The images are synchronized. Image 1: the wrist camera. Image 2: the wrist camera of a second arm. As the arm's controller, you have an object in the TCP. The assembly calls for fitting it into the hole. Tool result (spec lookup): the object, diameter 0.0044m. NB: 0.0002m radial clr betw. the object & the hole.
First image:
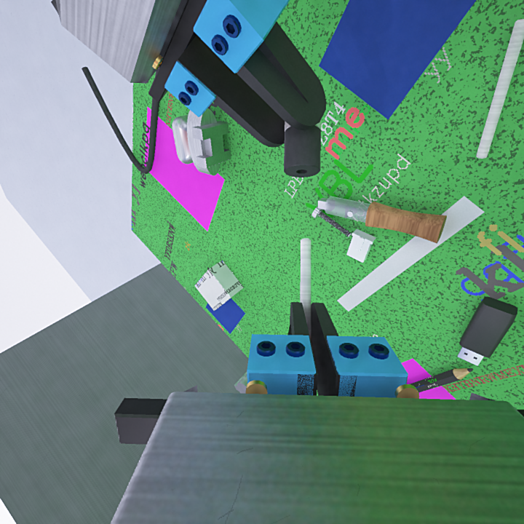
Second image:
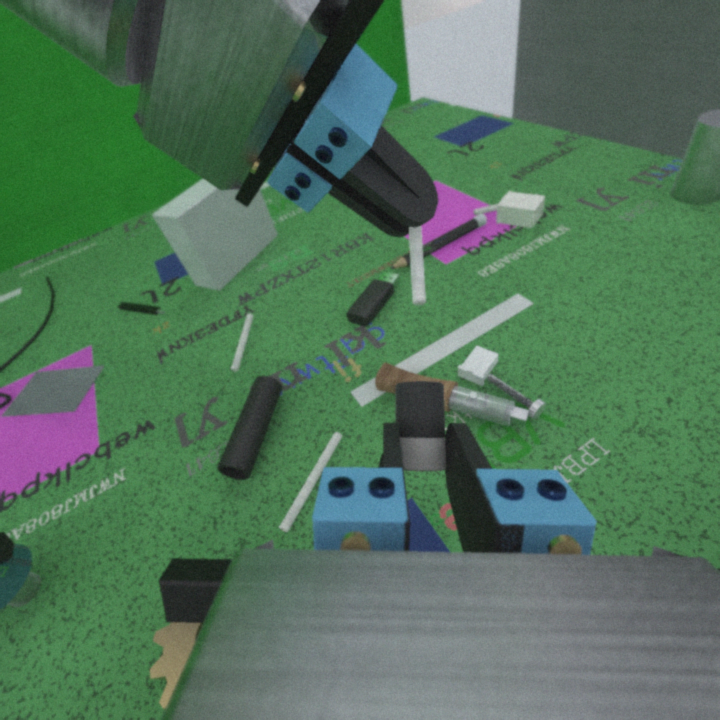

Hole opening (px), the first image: x=301, y=171
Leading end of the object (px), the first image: x=305, y=239
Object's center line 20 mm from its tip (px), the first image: x=305, y=286
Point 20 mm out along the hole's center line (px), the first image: x=300, y=219
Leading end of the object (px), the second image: x=419, y=303
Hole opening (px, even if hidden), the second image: x=419, y=384
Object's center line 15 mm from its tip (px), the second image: x=416, y=262
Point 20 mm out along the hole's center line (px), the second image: x=418, y=323
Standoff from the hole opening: 2.77 cm
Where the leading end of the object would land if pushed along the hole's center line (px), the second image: x=421, y=385
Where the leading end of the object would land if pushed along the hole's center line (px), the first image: x=307, y=174
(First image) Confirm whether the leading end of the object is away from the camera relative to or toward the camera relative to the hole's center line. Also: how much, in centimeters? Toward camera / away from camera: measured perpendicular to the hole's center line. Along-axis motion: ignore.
Away, 0.31 cm
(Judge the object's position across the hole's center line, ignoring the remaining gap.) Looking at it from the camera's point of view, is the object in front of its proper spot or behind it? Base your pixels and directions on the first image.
behind
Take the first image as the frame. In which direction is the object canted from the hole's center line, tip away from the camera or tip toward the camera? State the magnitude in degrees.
Away, 2 degrees
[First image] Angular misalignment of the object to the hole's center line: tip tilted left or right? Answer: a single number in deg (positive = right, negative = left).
-1
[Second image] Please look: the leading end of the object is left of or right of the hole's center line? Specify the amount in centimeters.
Right, 0.05 cm
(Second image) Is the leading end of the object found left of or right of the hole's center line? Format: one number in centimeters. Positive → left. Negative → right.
-0.05
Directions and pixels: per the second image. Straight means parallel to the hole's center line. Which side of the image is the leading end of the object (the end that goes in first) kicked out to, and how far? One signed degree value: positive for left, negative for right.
-2°
